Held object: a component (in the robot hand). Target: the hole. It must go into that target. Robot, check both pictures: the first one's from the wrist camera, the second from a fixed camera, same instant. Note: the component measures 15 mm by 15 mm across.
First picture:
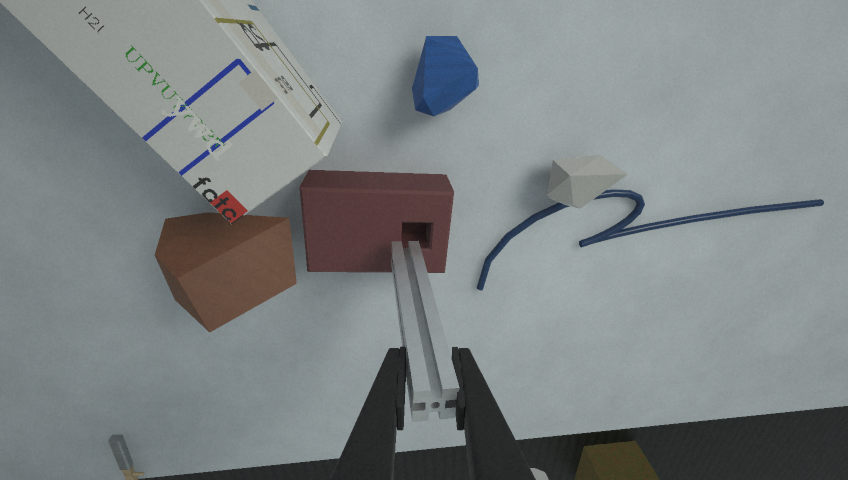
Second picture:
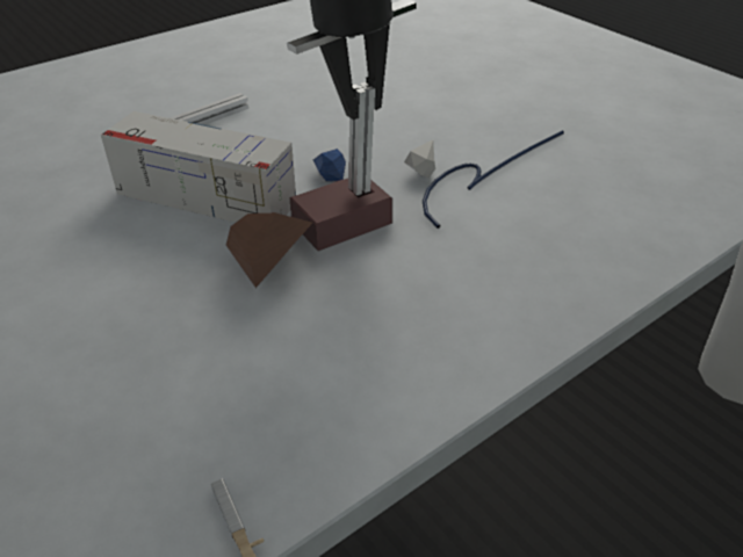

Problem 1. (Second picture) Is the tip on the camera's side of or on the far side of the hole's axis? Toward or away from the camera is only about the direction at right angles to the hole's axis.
camera's side

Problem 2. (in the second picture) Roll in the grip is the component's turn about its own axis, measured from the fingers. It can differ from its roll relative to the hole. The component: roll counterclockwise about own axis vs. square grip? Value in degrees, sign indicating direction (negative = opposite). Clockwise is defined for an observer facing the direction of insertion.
-2

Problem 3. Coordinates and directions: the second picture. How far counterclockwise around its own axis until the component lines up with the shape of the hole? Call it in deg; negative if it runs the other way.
-1

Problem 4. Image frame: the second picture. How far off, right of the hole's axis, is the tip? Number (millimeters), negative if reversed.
-2.2

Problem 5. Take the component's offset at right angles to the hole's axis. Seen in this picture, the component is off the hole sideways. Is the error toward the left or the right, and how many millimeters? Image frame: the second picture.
Toward the left, 2.2 mm

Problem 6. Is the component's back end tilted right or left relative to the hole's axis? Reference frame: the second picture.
right

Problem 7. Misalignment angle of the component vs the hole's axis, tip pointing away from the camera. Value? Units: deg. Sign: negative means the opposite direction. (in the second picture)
-1

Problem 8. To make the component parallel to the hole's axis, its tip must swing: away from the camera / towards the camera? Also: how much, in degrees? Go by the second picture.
away, 1 degree

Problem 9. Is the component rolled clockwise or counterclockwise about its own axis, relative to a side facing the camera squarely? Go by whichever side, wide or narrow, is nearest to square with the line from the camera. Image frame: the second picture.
counterclockwise
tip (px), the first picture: (404, 252)
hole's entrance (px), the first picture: (416, 236)
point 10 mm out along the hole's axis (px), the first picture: (417, 245)
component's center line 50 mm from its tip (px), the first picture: (416, 309)
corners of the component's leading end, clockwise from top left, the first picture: (391, 241), (418, 240), (417, 263), (391, 264)
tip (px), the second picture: (359, 189)
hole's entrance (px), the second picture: (361, 190)
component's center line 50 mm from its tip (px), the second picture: (360, 140)
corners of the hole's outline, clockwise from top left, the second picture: (349, 188), (364, 183), (373, 191), (358, 197)
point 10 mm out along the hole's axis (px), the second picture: (361, 181)
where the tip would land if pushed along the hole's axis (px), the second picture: (359, 195)
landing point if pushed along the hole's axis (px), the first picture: (404, 246)
